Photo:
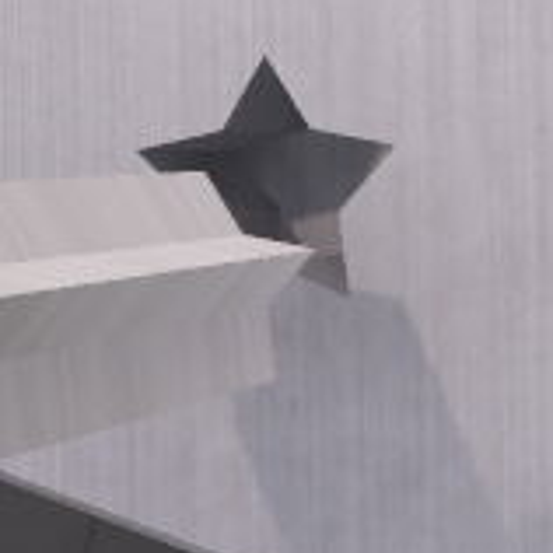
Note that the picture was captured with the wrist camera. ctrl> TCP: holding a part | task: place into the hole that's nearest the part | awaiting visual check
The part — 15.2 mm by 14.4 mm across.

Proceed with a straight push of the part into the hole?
Not yet. Tilt the part's rear end 3 deg to the near side, pivoting on its leading end. Move the part 6.5 mm toward the top of the picture and 0.8 mm to the near side. Then push it straight in.
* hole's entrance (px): (267,189)
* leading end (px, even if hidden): (211,286)
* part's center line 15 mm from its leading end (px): (110,303)
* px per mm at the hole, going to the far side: 13.7
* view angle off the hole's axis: 19 deg
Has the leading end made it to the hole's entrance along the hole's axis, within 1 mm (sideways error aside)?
no
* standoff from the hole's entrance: 10.7 mm
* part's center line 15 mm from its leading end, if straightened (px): (121,300)
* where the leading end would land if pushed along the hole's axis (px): (265,278)
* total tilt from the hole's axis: 3 deg
